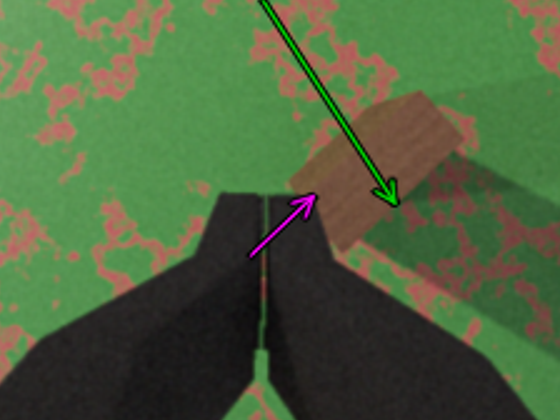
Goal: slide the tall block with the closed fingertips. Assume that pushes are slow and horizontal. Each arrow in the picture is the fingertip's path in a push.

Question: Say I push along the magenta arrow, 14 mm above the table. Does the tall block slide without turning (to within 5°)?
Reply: Yes.
